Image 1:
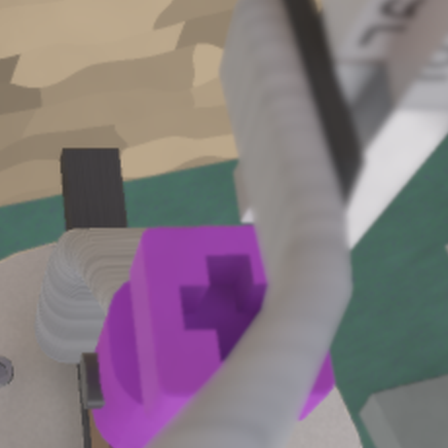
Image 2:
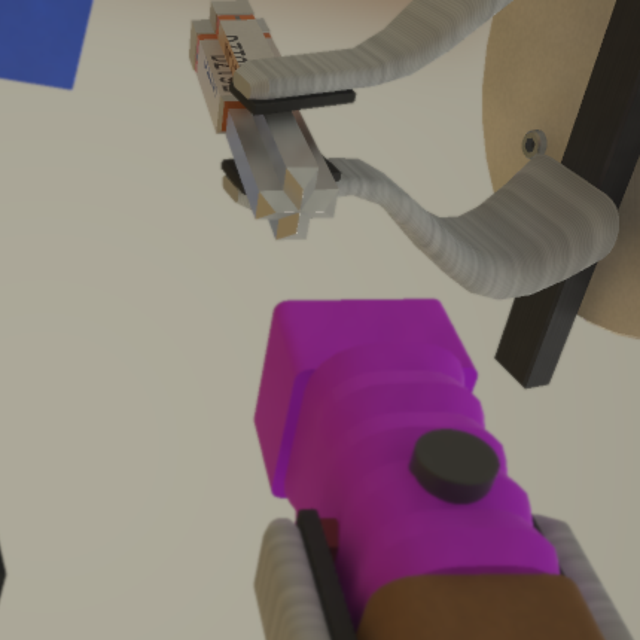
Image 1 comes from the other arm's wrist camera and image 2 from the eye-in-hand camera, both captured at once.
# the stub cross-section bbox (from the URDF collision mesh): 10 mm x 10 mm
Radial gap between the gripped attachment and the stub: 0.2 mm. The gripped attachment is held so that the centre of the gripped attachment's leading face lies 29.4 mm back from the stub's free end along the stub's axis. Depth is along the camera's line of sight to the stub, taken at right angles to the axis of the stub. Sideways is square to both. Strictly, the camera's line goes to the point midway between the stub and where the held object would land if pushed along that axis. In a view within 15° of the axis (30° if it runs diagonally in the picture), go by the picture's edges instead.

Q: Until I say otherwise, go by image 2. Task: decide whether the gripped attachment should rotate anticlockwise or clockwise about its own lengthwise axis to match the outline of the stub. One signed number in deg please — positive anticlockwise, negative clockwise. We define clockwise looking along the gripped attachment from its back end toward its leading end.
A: 0.7

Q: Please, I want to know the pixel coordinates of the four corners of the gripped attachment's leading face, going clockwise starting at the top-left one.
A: (274, 298), (444, 296), (403, 423), (251, 425)

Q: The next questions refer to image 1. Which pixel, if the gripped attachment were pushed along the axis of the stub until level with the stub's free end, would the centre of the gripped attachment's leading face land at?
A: (315, 190)

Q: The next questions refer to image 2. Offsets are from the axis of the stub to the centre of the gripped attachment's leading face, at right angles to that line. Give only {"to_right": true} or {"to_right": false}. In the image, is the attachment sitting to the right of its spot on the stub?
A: {"to_right": false}

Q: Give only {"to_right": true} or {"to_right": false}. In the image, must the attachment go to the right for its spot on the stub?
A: {"to_right": true}

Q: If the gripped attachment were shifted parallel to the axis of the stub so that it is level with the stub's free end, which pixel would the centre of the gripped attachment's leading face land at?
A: (287, 225)

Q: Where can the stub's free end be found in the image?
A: (299, 212)

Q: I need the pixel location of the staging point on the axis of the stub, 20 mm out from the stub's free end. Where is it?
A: (337, 299)

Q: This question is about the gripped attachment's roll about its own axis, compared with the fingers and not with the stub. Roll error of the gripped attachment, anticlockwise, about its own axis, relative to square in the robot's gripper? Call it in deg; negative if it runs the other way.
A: 0.0

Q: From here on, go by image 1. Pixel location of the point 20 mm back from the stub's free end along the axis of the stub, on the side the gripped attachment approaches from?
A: (240, 289)

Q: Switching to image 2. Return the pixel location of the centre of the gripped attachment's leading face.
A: (342, 364)

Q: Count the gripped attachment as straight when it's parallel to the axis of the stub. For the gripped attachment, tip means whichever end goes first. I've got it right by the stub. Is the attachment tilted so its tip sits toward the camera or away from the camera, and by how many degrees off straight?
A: Tip toward the camera, 1.6°

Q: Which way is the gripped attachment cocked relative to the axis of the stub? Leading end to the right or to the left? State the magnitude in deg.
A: Right, 1.0°

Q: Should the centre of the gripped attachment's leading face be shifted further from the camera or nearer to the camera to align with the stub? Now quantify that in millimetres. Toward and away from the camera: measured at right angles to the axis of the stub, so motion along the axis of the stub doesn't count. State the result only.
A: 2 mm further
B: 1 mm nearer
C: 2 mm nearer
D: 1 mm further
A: B

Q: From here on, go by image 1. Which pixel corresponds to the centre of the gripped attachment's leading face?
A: (235, 306)

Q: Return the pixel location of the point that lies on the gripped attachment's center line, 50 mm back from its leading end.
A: (165, 425)

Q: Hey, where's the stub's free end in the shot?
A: (295, 206)

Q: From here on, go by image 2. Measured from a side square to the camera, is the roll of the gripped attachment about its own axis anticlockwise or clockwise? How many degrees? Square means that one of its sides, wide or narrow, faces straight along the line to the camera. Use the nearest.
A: Clockwise, 25.8°
